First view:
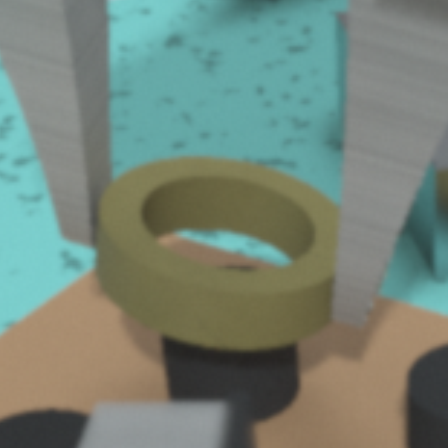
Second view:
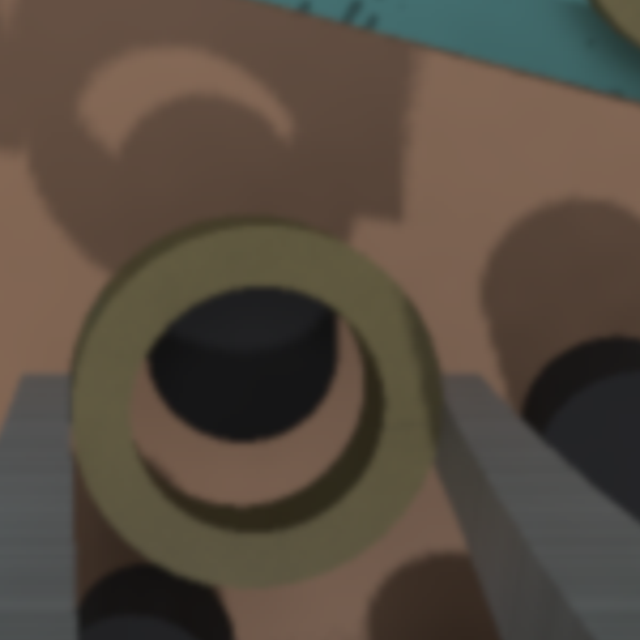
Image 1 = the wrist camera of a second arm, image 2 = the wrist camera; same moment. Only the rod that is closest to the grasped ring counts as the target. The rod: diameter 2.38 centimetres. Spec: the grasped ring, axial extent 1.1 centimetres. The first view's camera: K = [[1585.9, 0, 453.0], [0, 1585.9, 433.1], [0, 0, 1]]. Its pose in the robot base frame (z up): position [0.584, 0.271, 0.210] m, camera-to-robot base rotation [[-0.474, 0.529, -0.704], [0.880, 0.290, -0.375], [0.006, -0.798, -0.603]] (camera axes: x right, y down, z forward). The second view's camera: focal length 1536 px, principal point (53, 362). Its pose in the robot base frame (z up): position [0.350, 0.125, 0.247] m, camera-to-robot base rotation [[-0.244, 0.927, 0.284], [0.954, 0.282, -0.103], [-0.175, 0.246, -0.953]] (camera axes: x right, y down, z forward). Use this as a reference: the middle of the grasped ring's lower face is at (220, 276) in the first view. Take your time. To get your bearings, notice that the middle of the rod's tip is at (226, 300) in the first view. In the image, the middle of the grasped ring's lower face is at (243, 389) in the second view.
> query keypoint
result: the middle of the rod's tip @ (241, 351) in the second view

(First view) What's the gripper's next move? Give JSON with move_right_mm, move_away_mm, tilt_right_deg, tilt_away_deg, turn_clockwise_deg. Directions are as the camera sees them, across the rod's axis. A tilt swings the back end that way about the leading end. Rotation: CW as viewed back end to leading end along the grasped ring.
{"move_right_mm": 0.5, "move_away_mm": 3.0, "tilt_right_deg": -12, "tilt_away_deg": 3, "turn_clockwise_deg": 0}
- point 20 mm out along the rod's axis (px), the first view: (216, 198)
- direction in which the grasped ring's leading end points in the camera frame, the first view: [-0.21, 0.77, 0.60]
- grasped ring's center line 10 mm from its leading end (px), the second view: (256, 409)
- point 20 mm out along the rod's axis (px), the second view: (230, 394)
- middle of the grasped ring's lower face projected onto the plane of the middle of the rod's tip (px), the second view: (246, 375)
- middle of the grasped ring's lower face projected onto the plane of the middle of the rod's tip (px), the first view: (224, 310)
